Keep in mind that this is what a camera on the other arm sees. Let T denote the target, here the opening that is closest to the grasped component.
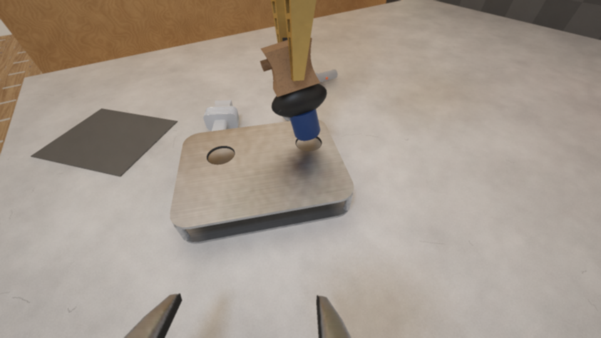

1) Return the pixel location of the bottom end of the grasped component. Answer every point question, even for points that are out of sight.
[308, 134]
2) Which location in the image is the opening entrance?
[308, 142]
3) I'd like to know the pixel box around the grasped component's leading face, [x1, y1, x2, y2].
[296, 128, 319, 141]
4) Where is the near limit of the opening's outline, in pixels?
[308, 150]
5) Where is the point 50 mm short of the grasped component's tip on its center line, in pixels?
[293, 76]
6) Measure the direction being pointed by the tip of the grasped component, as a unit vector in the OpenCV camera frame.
[0.23, 0.76, 0.60]
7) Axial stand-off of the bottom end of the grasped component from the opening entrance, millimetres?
12.9 mm
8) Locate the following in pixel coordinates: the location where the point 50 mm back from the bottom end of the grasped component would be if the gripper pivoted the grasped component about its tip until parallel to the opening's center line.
[308, 78]
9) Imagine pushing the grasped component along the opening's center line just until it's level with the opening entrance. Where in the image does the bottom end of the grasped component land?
[307, 145]
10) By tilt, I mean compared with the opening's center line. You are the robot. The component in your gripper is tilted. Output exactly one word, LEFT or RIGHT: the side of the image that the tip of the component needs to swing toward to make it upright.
LEFT
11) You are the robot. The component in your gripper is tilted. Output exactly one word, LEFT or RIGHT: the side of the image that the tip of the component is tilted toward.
RIGHT
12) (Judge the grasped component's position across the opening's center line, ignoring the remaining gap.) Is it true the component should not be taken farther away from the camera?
No
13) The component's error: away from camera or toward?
Toward the camera.
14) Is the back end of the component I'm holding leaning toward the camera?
No.
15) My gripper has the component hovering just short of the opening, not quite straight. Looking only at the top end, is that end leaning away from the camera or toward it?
Away from the camera.
